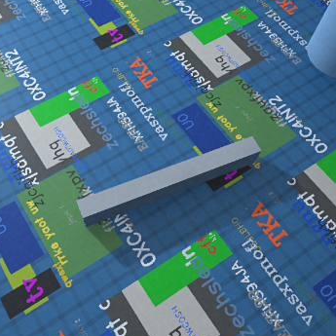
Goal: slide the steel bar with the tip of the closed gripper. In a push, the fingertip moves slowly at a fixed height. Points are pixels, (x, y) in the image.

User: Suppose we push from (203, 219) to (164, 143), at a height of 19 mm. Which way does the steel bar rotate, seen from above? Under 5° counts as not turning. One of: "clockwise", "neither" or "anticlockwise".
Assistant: anticlockwise
